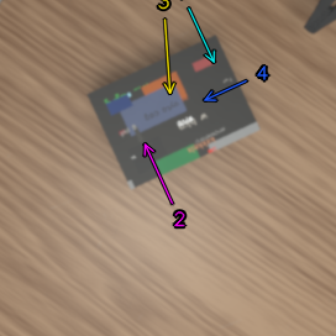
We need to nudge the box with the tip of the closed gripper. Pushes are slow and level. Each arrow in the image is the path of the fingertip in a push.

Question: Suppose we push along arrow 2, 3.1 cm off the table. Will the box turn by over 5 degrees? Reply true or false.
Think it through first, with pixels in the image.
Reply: The push goes from [172, 203] to [145, 144].
In the image, it goes mostly up.
The center of mass is at [171, 113].
The push's line passes left of the center of mass.
Pushing up, left of the center of mass, turns it clockwise.
Answer: true
